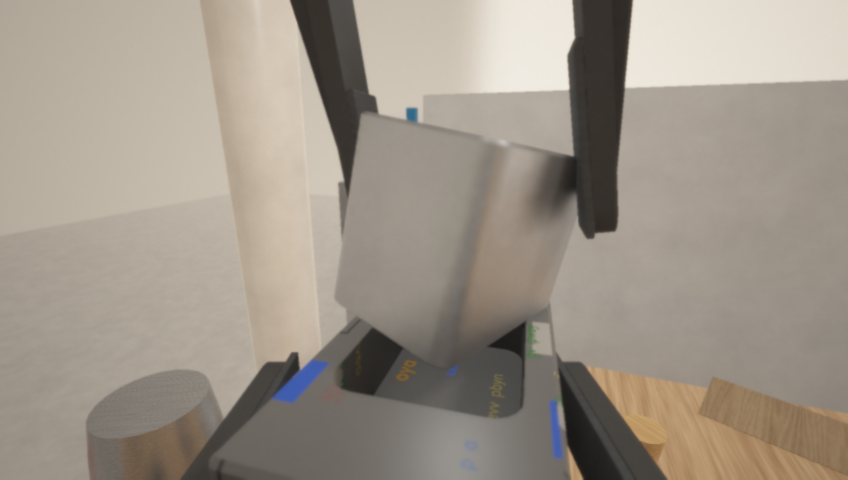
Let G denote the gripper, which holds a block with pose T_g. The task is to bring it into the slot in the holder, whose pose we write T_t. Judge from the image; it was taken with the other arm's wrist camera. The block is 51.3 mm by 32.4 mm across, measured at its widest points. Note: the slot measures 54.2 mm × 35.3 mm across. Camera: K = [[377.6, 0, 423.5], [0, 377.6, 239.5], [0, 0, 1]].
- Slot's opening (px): [448, 329]
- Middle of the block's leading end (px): [451, 301]
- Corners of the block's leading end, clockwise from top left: [329, 297], [456, 262], [548, 304], [442, 374]
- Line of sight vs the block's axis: 65.4 degrees
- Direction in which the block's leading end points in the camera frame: [-0.20, 0.94, 0.28]
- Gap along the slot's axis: 4.9 mm
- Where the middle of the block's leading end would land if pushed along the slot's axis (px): [451, 320]
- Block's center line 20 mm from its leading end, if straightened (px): [453, 221]
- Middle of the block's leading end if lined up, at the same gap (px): [448, 310]
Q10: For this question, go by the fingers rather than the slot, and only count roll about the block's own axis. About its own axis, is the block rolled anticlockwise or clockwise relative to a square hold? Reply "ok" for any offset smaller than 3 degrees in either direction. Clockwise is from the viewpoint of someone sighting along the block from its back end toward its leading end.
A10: Clockwise
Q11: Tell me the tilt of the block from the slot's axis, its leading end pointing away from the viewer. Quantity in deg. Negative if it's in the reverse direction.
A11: 1.7
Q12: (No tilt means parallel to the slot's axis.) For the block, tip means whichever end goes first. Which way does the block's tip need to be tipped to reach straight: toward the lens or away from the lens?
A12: Toward the lens, by 1.7°.
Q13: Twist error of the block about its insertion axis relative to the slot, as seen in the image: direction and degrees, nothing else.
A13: clockwise 23.5°
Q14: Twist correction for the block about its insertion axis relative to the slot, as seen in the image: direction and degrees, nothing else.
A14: counterclockwise 23.5°
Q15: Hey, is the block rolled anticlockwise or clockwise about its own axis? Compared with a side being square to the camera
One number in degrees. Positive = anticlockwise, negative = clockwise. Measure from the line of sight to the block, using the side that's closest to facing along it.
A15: -29.0
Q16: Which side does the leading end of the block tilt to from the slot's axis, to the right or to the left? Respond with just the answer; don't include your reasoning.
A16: Left
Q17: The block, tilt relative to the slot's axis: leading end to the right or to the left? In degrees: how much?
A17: 11.5 degrees left
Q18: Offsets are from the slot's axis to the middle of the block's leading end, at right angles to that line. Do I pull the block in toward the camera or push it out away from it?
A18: Pull it in toward the camera, 5.2 mm.
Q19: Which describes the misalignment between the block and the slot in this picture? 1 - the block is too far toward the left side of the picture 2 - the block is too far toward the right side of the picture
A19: 2
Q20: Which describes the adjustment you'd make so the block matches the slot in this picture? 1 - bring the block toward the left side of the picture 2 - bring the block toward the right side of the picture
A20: 1
